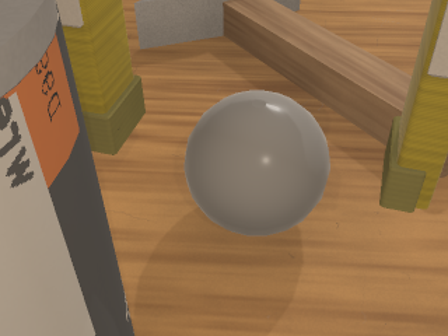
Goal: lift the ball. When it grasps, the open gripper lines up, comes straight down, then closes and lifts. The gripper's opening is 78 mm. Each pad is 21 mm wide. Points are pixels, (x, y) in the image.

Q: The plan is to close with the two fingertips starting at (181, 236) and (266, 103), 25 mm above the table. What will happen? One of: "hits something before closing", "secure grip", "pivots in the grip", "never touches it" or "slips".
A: secure grip
